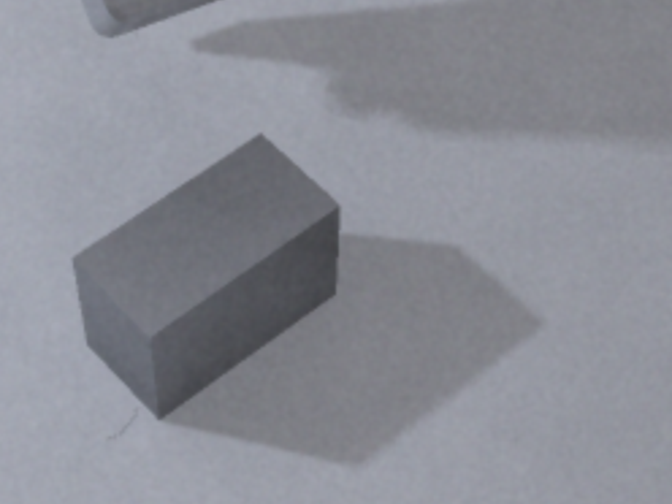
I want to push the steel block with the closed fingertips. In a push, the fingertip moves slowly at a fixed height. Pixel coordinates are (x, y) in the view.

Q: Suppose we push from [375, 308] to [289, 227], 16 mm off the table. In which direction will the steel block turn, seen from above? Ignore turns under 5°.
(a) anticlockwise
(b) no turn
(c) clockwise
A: a
